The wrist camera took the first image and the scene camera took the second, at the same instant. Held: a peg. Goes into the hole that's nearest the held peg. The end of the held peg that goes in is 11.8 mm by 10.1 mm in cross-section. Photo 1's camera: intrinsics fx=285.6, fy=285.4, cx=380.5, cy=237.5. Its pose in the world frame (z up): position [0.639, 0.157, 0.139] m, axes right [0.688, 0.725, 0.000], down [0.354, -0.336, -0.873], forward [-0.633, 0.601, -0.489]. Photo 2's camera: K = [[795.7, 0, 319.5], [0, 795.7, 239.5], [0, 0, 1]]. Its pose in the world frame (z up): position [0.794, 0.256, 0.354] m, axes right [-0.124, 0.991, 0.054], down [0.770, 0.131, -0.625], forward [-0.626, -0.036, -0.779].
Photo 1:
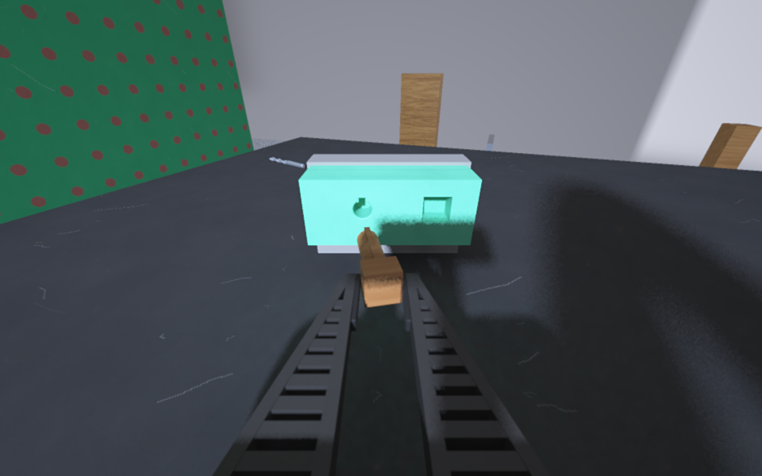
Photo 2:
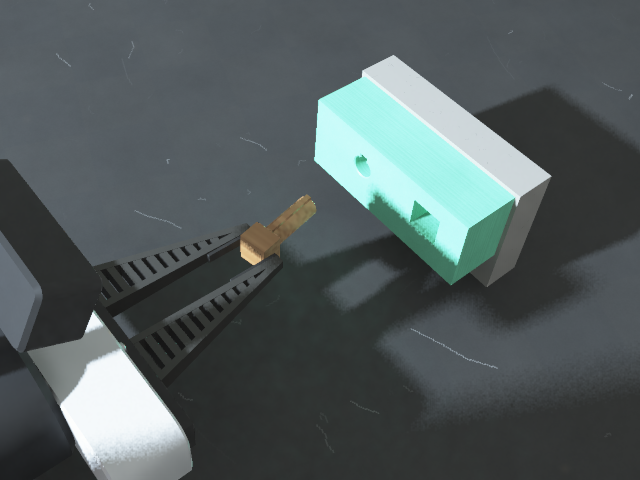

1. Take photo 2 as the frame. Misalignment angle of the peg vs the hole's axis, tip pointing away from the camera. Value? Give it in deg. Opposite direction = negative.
+7

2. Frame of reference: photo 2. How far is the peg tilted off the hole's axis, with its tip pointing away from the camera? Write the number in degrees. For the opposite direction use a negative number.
+7

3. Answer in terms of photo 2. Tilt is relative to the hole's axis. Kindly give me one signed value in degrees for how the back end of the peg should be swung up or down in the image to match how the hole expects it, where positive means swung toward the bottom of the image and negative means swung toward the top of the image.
-9°

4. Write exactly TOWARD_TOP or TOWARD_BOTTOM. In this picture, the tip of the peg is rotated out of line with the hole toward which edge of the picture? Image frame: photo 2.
TOWARD_TOP

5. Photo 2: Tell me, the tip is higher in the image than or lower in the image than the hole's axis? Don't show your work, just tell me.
lower

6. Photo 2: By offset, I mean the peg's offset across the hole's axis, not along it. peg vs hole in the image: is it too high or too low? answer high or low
low

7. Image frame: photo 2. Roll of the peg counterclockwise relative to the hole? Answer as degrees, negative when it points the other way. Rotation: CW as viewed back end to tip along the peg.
0

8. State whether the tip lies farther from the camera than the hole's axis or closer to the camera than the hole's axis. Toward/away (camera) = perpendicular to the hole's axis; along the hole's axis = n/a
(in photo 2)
closer

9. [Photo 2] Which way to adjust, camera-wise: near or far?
Far.
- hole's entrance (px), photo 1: [362, 209]
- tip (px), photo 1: [366, 238]
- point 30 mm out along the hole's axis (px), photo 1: [359, 233]
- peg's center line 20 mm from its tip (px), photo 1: [374, 261]
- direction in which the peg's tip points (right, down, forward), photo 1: [-0.20, -0.47, 0.86]
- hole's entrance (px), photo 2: [362, 167]
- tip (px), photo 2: [308, 204]
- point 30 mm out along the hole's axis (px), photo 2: [315, 194]
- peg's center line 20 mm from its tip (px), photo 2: [280, 229]
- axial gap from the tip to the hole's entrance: 38 mm
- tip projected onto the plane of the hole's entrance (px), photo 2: [368, 170]
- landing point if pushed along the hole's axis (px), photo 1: [369, 207]

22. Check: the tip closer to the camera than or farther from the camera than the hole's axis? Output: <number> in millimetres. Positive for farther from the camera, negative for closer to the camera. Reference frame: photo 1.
-2
